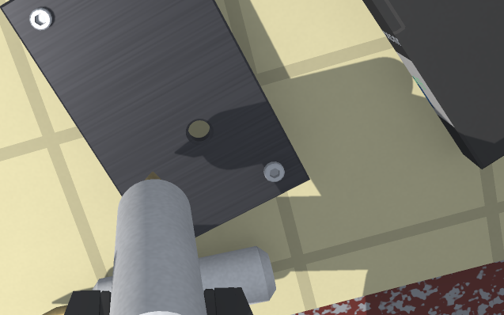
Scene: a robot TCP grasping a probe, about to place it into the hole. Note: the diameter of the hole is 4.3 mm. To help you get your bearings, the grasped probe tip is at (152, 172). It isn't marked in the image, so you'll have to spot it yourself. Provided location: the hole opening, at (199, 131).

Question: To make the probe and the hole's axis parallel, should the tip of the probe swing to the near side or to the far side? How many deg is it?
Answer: 0 degrees

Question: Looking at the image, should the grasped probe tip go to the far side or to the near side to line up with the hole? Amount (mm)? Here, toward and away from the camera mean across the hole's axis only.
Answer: 4 mm to the near side

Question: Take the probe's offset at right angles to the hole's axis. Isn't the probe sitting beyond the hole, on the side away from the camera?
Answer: Yes

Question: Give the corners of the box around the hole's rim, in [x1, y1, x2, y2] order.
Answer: [188, 121, 210, 142]

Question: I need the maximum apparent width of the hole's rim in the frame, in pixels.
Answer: 22

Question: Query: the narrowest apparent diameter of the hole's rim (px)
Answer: 21

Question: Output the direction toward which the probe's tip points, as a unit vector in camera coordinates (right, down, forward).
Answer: [-0.02, -0.34, 0.94]

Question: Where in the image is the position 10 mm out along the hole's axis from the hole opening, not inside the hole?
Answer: (203, 150)

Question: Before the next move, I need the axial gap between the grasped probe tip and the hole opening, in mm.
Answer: 7

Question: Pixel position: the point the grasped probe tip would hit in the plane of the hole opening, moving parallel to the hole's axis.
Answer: (152, 157)

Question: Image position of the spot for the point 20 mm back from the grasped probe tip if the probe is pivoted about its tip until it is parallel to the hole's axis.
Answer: (153, 223)
